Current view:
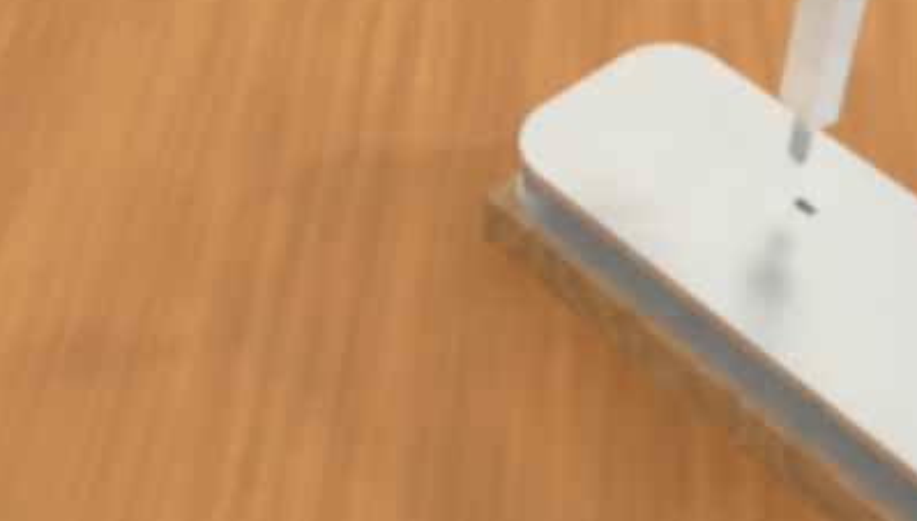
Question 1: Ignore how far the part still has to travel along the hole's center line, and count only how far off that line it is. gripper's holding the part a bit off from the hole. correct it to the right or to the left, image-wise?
to the right
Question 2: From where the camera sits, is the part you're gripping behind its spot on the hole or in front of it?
Behind
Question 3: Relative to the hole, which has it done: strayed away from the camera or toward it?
away
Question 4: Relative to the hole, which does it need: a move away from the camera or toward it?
toward
